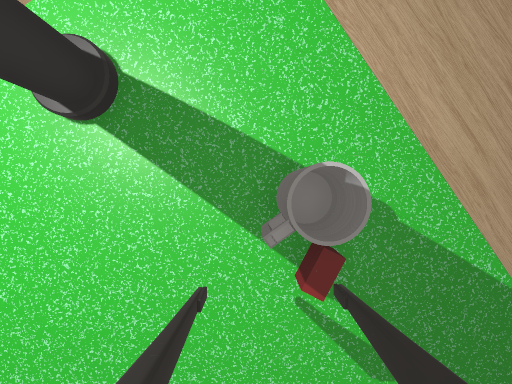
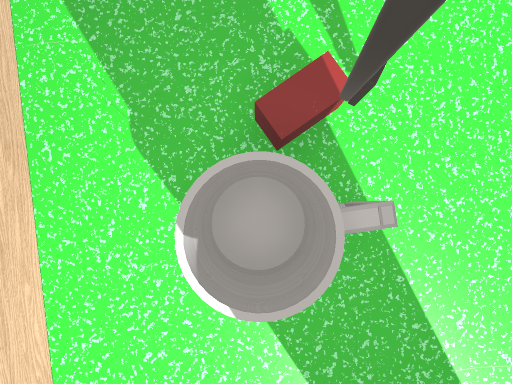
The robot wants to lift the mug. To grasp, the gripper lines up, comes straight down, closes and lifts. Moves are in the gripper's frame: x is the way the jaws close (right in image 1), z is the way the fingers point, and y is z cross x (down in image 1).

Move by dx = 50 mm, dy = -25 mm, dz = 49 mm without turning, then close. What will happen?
A finger hits the mug on the way in.

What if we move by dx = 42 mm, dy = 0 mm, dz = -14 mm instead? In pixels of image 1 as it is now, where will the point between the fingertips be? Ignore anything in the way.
[338, 299]

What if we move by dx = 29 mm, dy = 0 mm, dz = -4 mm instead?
[313, 292]

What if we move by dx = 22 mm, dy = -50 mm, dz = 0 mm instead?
[301, 218]

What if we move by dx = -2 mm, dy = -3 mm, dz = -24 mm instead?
[270, 303]

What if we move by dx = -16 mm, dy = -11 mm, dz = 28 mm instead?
[248, 261]

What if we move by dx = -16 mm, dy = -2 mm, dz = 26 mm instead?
[248, 273]
